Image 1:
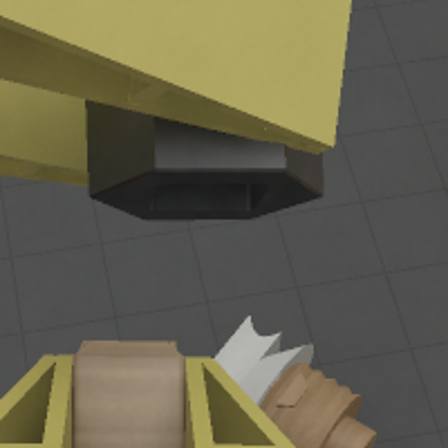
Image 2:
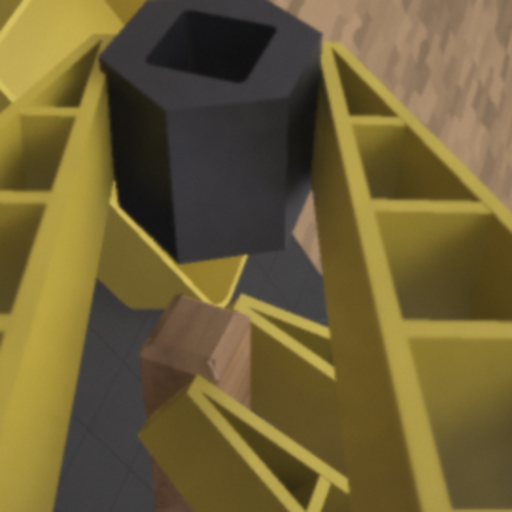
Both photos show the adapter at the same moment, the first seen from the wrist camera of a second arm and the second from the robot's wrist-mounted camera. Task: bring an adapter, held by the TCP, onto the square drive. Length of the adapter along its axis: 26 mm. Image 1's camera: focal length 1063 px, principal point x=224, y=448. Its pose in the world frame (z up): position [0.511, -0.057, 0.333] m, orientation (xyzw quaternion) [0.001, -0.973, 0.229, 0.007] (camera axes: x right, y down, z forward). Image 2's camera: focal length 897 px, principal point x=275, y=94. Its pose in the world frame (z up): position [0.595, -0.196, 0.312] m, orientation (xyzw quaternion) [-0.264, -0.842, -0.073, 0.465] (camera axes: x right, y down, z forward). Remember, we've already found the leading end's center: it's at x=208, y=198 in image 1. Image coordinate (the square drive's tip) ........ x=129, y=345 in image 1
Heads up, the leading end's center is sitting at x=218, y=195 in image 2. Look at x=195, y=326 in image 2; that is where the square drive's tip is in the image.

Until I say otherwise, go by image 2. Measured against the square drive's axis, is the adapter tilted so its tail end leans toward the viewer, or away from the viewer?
toward

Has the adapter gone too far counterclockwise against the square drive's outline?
Yes

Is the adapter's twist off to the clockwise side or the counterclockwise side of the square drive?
counterclockwise

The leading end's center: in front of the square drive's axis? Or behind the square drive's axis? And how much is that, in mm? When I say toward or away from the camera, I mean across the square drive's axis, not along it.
8.3 mm behind

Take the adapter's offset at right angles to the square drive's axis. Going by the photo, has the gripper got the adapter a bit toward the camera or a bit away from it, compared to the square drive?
A bit away from the camera, 8.3 mm.

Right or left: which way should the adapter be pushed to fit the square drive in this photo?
It should be pushed to the left.

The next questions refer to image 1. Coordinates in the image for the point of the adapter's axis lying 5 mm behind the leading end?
x=206, y=155

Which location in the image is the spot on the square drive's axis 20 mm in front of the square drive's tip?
x=130, y=175

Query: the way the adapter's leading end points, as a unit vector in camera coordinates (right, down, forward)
[0.04, 1.00, 0.00]

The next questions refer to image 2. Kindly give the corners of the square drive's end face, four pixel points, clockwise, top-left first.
x=178, y=290, x=242, y=310, x=213, y=364, x=146, y=342

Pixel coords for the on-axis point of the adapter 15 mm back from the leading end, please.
x=215, y=112

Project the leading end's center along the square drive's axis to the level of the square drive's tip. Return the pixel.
x=220, y=282

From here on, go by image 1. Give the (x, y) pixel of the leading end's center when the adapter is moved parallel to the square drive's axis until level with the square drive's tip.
x=207, y=346

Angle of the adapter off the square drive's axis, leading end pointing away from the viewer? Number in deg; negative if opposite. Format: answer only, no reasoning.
+0.6
